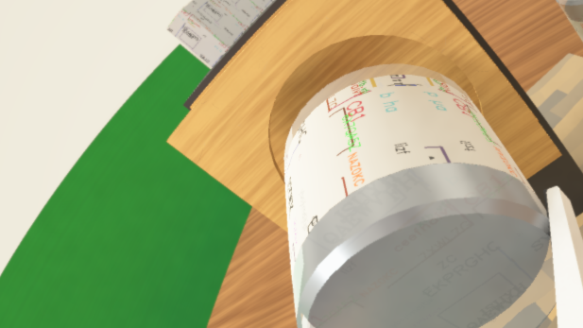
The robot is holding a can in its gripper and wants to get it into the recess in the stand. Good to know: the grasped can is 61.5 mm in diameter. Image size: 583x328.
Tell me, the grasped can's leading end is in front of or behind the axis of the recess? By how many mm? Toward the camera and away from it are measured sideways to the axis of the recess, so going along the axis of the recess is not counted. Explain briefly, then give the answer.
Leading end at (385,153), recess at (377,140)
Gap along the axis ≈ 8.0 mm
Pushed straight in, it lands at (384,141)
Its miss has a component of 2.4 px away from the viewer
Scale that way ≈ 2.76 px/mm
Offset = 2.4 / 2.76 = 0.9 mm
Answer: Behind, 0.9 mm
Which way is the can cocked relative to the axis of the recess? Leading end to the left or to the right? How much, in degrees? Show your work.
Leading end at (385,153)
50 mm back along its center line: (426,272)
If it were straight, that would be at (396,263)
The difference has a component of 29.9 px to the right
At about 4.4 px/mm, that's 29.9 / 4.4 = 6.8 mm
Its rear end leans asin(6.8 / 50) = 8° that way, so its leading end points to the left
Answer: Left, 8 degrees
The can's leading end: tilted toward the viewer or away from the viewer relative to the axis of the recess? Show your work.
If it were straight, the can would be seen about 29° from end-on
It's seen about 35° from end-on
Its rear end leans 35 - 29 = 6° away from the viewer, so its leading end points toward the viewer
Answer: Toward
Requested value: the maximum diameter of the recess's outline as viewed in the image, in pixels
216 px
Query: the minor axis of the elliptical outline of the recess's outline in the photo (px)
190 px
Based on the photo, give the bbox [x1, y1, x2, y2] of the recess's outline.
[268, 35, 484, 225]
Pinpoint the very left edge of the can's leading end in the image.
(292,170)
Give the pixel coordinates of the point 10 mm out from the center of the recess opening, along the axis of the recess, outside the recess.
(378,155)
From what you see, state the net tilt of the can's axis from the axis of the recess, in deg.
9 degrees
